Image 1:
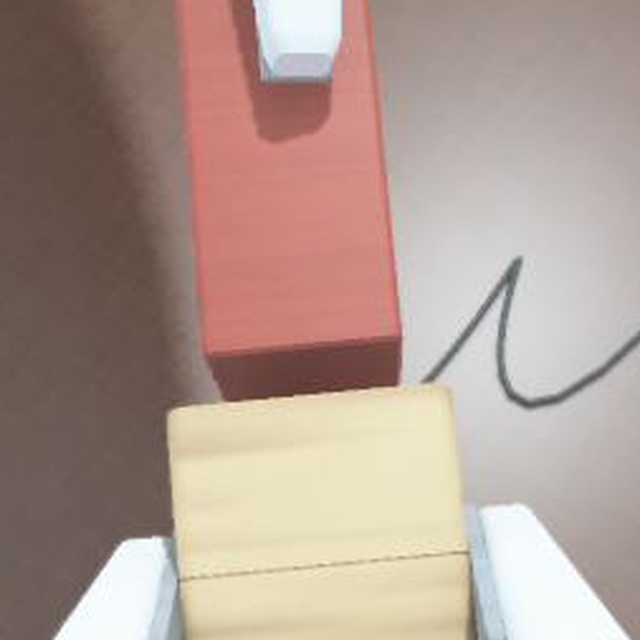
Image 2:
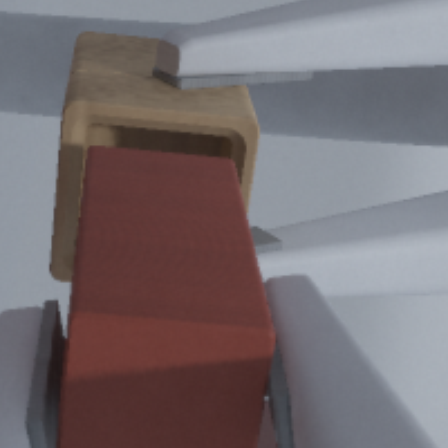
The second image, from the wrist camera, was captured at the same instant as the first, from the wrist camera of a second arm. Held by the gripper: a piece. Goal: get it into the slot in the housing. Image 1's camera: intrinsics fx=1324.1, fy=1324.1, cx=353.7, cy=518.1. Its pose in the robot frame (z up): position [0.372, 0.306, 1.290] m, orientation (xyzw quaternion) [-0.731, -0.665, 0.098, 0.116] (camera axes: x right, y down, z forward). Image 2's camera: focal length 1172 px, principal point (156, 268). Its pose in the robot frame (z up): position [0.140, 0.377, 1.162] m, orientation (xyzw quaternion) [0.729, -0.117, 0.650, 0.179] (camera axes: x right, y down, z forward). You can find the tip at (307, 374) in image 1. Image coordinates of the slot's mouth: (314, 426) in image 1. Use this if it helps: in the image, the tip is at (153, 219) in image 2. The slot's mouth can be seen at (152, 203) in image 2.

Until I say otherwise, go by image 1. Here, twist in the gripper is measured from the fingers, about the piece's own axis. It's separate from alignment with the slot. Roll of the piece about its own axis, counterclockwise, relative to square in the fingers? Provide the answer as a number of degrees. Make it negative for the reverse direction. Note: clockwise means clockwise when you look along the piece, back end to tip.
-14

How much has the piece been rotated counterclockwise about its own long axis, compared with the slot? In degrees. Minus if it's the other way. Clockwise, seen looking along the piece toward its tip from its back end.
0
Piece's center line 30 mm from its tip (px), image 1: (287, 138)
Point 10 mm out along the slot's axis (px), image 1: (307, 345)
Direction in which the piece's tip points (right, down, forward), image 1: [0.09, 0.98, -0.16]
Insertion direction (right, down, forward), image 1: [0.09, 0.98, -0.16]
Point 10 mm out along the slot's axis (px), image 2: (153, 227)
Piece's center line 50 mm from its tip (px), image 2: (160, 380)
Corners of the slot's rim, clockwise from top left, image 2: (85, 126), (234, 140), (215, 276), (73, 262)
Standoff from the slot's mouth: 6 mm
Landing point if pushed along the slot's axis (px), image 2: (153, 204)
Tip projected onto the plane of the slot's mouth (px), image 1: (312, 426)

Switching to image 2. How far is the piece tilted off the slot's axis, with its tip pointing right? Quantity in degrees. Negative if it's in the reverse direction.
0
